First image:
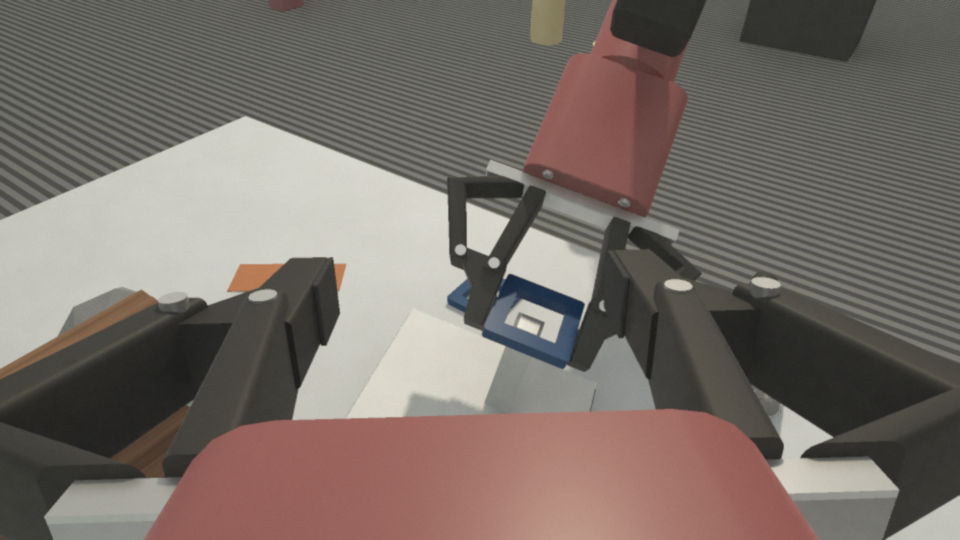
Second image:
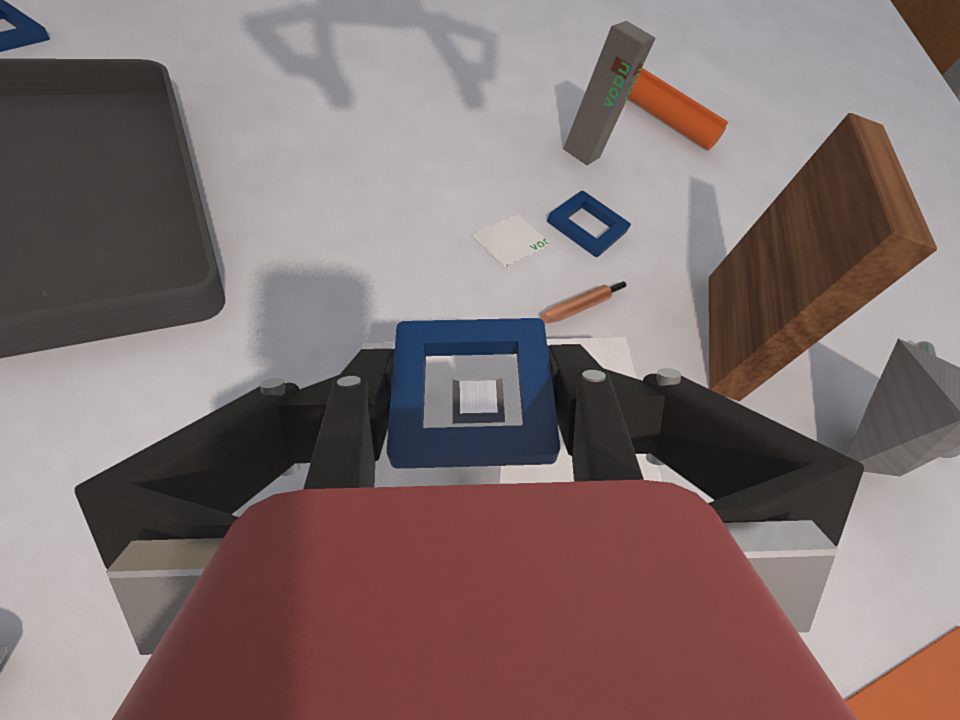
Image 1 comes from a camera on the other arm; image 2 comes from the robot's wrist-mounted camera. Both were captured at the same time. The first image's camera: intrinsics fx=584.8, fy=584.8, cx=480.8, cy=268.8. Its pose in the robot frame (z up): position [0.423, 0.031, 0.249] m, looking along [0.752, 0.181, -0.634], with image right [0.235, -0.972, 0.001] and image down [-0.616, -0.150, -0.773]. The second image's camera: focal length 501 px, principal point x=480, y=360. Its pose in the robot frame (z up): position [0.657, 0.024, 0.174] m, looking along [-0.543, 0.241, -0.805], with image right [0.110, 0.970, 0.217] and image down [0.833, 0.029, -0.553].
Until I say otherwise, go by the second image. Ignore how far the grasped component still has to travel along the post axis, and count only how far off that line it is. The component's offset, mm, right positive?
-1.4 mm

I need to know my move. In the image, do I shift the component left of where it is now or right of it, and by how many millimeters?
Right of it, 1.4 mm
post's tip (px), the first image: x=529, y=323
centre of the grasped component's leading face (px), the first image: x=533, y=323
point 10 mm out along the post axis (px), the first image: x=535, y=307
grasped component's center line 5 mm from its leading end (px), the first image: x=536, y=315
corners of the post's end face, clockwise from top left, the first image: x=522, y=313, x=541, y=320, x=536, y=334, x=517, y=326
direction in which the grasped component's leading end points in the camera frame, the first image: [-0.21, 0.71, 0.67]
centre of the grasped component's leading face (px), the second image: x=472, y=394
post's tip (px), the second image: x=478, y=396
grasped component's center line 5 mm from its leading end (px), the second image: x=472, y=383
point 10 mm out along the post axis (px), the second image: x=478, y=373
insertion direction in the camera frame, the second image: [0.00, 0.56, 0.83]
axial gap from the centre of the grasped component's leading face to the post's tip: 1.1 mm
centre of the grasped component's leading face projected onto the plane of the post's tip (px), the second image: x=472, y=396
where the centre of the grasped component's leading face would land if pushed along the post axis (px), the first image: x=532, y=324
